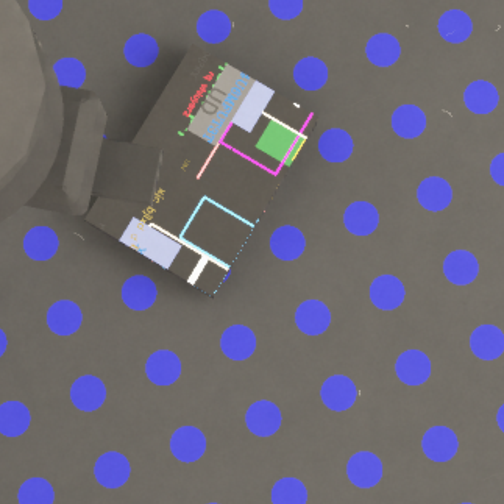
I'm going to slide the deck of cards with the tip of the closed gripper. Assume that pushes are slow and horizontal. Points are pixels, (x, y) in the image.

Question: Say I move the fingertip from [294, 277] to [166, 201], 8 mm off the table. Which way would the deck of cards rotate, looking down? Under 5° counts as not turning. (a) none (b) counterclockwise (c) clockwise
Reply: c
